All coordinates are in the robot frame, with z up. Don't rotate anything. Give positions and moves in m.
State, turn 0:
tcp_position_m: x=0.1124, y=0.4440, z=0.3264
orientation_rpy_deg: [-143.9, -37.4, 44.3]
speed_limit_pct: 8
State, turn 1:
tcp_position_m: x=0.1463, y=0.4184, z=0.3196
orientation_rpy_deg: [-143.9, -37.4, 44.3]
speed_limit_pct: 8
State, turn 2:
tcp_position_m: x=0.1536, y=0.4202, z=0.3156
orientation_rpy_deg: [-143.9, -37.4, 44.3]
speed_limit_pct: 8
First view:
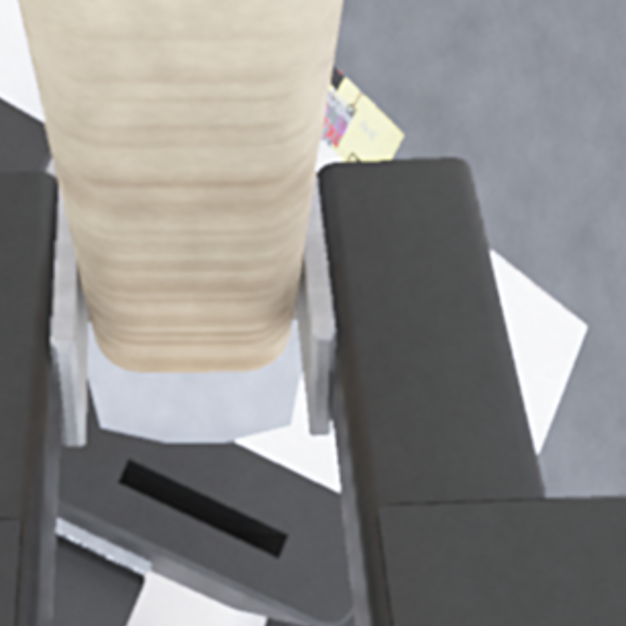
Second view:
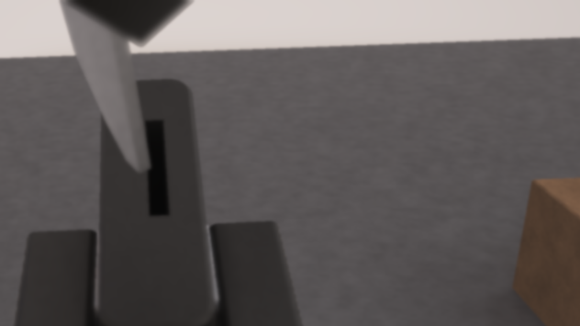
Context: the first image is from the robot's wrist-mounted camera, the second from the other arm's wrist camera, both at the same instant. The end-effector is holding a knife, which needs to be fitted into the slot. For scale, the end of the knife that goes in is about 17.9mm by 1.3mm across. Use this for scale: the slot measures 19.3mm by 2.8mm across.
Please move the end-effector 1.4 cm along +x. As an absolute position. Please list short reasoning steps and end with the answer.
Now at x=0.1536, y=0.4202, z=0.3156
Move by x=0.0140, y=0.0000, z=0.0000
x: 0.1536 + 0.0140 = 0.1676
y: 0.4202 + 0.0000 = 0.4202
z: 0.3156 + 0.0000 = 0.3156
=> x=0.1676, y=0.4202, z=0.3156
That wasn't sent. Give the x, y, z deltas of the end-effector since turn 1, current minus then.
x=0.0073, y=0.0018, z=-0.0040
